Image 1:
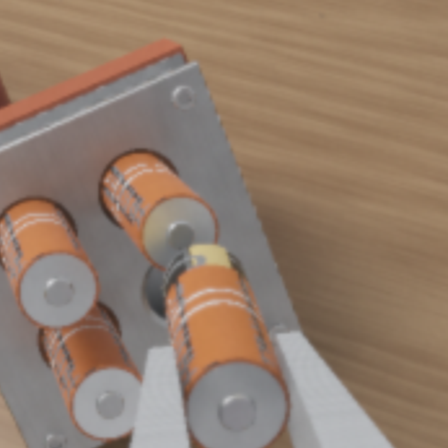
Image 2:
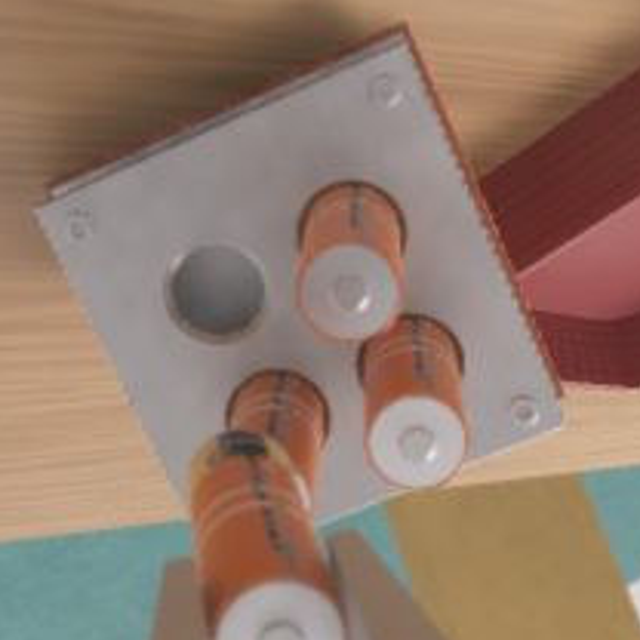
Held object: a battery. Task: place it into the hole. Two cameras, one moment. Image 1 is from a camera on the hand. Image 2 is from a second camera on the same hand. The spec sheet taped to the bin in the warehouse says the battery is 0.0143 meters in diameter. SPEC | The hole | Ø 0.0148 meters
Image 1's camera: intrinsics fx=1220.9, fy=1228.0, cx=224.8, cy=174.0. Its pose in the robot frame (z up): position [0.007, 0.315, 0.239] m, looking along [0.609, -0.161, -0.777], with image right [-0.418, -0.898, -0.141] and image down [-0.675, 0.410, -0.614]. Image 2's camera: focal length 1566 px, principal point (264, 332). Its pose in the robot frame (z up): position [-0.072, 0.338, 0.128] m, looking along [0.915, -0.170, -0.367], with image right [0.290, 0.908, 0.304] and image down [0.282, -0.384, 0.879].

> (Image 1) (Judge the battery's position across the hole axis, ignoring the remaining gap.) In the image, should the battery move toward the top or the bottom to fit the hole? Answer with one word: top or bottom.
bottom
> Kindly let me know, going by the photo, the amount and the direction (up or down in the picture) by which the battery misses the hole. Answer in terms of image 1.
Up, 14.5 mm
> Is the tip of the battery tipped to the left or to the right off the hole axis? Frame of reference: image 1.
right
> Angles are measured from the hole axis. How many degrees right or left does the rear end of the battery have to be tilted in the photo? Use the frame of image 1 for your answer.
9° right.
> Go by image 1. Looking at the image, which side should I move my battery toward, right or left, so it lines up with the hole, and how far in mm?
Right, 6.1 mm
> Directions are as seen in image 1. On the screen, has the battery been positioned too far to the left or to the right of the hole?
It has been positioned too far to the left.
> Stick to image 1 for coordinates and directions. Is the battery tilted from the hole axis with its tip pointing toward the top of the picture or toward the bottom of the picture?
up
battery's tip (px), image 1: (204, 284)
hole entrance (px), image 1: (181, 289)
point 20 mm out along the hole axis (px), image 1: (205, 319)
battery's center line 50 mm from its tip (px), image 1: (236, 409)
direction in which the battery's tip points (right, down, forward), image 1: [-0.10, -0.24, 0.97]
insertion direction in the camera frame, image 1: [-0.26, -0.20, 0.94]
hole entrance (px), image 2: (217, 292)
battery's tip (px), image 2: (239, 480)
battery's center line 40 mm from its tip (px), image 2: (270, 602)
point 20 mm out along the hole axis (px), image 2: (204, 327)
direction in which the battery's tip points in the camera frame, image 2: [-0.10, -0.24, 0.97]
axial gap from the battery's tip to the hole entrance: 43.5 mm
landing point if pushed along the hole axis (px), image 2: (260, 379)
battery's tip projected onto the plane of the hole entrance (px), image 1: (152, 223)
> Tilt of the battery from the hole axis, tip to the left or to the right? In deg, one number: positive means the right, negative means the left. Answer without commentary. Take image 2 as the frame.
-8
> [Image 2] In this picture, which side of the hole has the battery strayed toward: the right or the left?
It has strayed toward the right.
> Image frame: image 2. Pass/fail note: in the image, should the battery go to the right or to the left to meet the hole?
To the left
